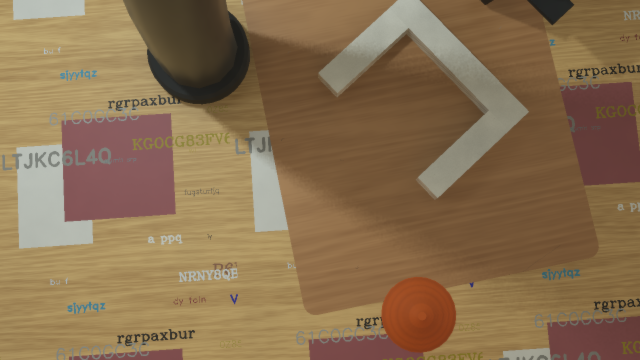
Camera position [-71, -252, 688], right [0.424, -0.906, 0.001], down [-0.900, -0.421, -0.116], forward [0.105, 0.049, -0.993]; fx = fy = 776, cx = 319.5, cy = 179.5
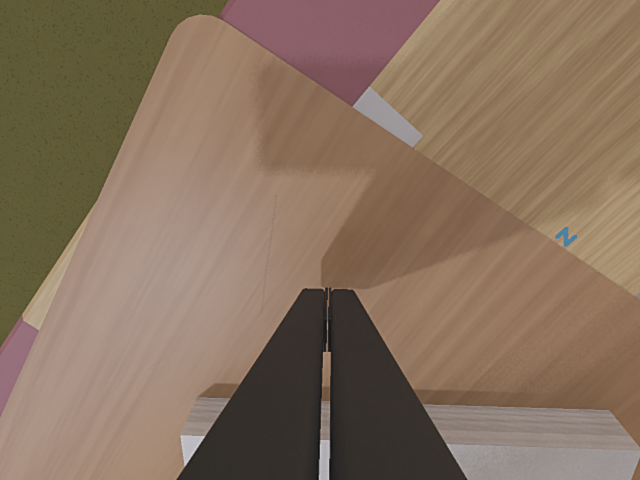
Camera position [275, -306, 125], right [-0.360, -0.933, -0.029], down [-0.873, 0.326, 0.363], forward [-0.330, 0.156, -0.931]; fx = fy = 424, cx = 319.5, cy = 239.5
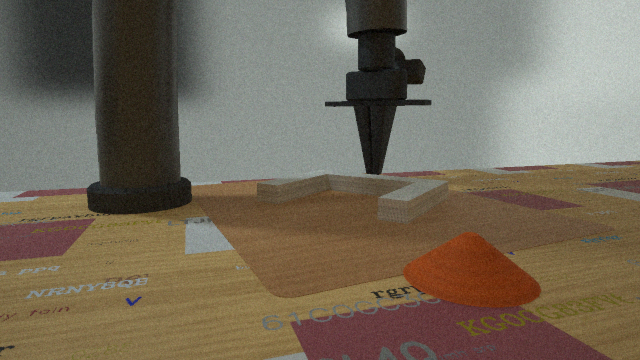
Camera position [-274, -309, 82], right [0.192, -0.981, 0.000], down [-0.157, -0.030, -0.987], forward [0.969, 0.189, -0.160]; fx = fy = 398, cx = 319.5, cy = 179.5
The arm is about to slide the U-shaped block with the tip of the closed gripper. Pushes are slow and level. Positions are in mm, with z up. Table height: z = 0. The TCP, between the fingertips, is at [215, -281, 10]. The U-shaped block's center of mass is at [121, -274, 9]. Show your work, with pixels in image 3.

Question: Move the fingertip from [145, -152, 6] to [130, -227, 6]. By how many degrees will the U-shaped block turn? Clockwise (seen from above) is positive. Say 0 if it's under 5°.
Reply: Center of mass: [360, 188]
Path: [254, 183] to [316, 188]
The line of the push goes through the center of mass.
That leaves almost no lever to turn it.
Answer: 0
